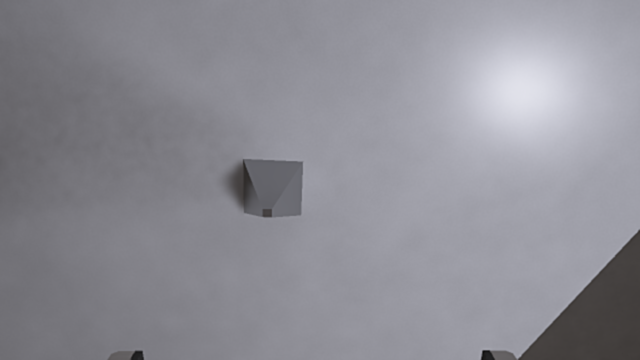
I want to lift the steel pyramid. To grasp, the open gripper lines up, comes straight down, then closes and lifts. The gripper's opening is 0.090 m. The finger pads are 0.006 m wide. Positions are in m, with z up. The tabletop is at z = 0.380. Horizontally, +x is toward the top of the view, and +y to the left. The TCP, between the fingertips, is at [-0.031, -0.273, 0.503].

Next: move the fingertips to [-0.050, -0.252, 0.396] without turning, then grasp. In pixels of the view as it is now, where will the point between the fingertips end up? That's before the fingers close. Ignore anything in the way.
[273, 232]

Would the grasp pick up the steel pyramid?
No.

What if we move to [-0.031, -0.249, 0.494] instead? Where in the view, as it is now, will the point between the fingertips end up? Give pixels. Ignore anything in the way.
[231, 336]

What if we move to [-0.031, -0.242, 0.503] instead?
[200, 358]
